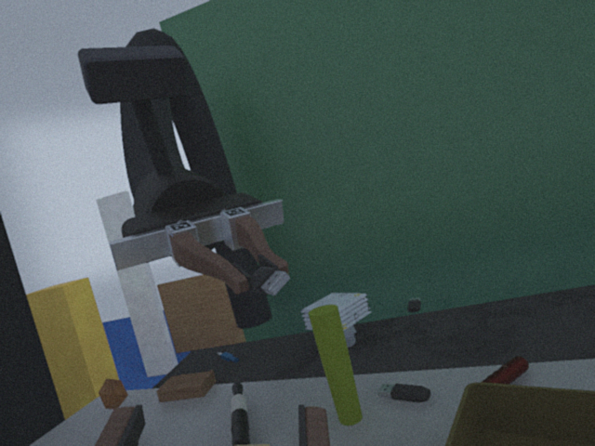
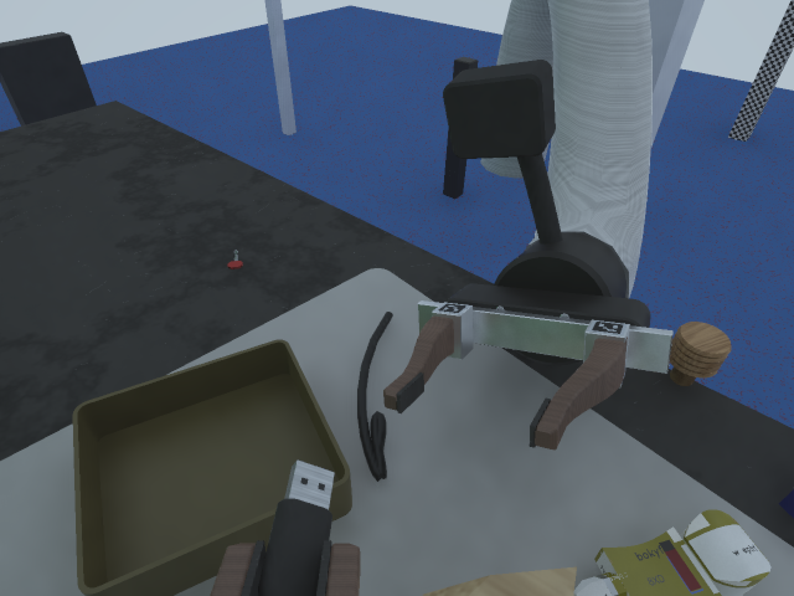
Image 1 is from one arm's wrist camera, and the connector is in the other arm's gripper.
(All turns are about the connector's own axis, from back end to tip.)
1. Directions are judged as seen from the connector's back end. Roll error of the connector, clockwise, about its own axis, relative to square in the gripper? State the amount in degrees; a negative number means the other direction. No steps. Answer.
+28.7
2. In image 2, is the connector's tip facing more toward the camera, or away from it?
Away
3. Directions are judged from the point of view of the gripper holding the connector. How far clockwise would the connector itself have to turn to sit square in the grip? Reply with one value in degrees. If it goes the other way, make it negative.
-28.7
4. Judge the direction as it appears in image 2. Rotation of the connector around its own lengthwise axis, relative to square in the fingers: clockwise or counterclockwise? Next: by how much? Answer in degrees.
Clockwise, 28.7°
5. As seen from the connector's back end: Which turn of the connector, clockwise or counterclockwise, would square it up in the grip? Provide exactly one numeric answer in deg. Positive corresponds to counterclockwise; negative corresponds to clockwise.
+28.7
